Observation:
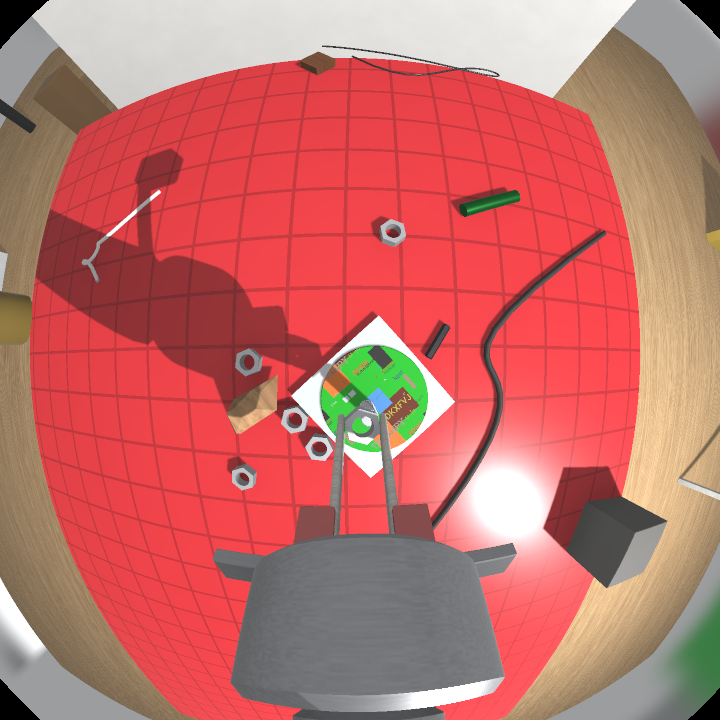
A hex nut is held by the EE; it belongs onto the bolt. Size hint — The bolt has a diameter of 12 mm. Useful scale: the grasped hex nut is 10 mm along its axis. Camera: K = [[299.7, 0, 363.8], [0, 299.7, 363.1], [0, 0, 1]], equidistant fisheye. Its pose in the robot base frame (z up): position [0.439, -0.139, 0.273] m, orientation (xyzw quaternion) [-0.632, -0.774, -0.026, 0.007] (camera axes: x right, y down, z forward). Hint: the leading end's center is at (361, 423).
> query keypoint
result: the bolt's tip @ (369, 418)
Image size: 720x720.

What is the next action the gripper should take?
Tilt the hex nut's tail end 5° to the left, pivoting on its leading end. Move the hex nut 5.9 mm to the right and 1.3 mm toward the top of the picture. Then guide it straight on.

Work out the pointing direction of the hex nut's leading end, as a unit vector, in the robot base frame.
[0.04, -0.08, -1.00]

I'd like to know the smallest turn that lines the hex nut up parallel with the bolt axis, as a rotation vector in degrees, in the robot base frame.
[5, 2, 0]

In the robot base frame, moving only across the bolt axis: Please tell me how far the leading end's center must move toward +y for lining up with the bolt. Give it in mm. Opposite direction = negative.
5.6

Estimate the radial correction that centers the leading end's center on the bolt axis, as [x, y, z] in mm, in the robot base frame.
[-2.4, 5.6, 0.0]

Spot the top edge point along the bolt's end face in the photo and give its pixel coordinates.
(369, 409)

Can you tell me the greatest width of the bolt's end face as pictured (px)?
18

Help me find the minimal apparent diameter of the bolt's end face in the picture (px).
17

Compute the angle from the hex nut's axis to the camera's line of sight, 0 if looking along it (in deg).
14

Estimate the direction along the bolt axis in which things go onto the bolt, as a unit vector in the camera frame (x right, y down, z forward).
[-0.04, -0.03, 1.00]

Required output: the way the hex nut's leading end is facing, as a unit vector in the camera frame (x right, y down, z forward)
[-0.13, 0.00, 0.99]

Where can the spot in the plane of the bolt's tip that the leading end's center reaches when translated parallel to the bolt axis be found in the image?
(360, 420)
